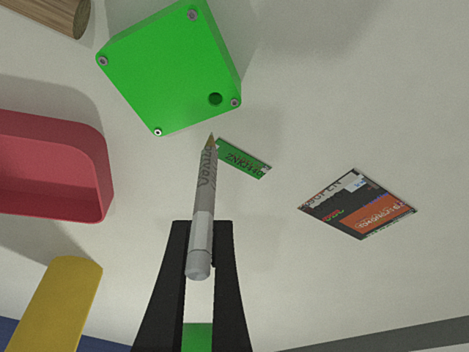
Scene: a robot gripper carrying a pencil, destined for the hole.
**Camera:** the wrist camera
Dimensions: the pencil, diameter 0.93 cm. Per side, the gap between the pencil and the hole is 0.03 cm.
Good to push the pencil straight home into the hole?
Yes. It's lined up and straight, so push it straight in.
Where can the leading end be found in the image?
(211, 132)
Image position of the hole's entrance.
(215, 99)
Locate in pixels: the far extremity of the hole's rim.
(214, 105)
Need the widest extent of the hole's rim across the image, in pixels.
14 px
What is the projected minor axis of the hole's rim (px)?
12 px
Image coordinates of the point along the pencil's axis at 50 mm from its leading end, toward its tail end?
(205, 195)
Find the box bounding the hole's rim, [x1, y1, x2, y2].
[208, 92, 222, 105]
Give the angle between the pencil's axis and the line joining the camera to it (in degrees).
36°
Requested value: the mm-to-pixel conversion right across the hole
1.4
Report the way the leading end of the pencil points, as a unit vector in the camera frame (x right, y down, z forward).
[0.00, -0.71, 0.71]
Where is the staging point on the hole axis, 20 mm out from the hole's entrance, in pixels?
(213, 115)
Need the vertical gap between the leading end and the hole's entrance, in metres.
0.039 m
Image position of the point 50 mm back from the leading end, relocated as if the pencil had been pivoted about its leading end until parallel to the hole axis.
(204, 195)
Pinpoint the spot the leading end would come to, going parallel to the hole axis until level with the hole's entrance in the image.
(215, 99)
